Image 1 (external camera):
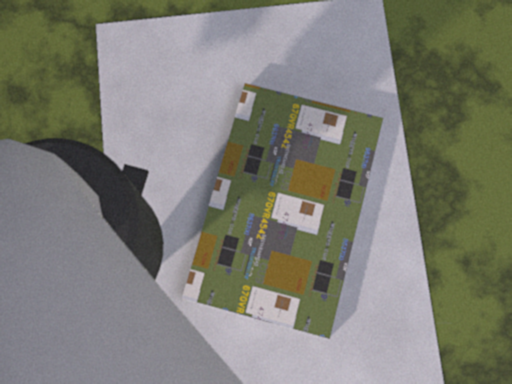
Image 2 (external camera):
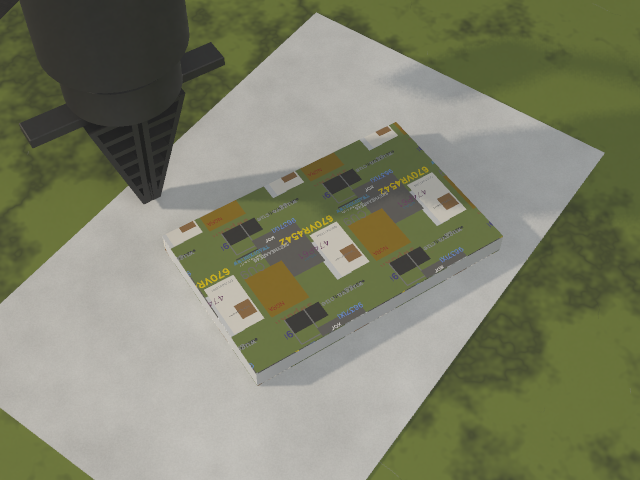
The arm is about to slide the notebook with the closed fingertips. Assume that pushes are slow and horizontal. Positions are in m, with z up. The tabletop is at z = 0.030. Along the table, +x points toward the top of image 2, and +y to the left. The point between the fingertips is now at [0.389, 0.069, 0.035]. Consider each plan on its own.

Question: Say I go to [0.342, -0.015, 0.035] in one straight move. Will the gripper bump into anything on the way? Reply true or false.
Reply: true

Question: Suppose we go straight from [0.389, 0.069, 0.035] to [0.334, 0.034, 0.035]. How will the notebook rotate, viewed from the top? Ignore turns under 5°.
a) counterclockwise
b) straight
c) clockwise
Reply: a

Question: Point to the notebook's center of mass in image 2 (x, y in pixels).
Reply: [332, 243]

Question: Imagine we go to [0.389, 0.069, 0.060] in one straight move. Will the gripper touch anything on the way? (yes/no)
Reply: no

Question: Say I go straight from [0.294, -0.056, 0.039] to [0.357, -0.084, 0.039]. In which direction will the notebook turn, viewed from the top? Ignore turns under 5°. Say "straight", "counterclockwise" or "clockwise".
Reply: counterclockwise

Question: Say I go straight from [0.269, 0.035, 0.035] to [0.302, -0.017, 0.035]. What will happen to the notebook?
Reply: It slides, and turns counterclockwise by about 10° (seen from above).
